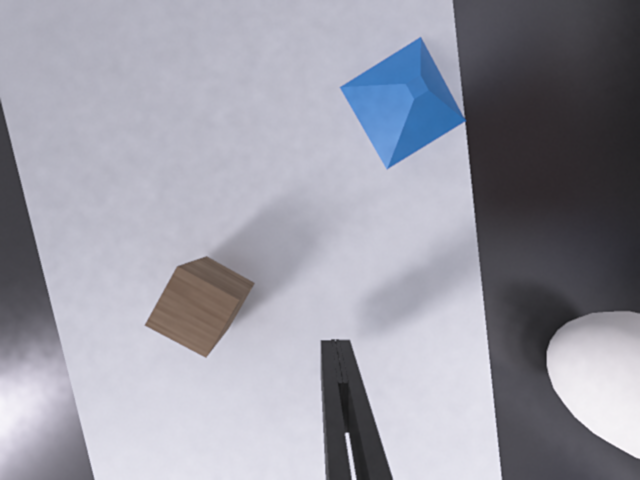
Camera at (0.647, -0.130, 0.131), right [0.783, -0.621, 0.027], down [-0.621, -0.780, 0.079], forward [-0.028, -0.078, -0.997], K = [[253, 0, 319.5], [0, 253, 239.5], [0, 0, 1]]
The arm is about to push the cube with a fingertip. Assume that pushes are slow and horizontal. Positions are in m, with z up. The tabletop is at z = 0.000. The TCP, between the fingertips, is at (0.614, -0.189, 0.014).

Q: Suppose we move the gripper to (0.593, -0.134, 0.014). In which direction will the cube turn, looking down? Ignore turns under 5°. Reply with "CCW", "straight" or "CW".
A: CCW
